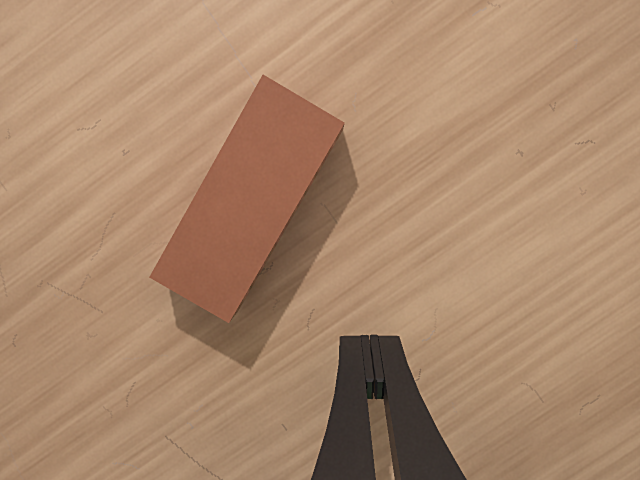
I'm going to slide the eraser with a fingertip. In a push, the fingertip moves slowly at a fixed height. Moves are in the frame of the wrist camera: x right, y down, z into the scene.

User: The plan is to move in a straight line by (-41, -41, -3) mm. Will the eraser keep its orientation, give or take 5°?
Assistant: No.

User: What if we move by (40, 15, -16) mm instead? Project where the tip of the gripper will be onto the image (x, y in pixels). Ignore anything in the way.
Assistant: (567, 432)

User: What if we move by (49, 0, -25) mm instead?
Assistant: (639, 370)
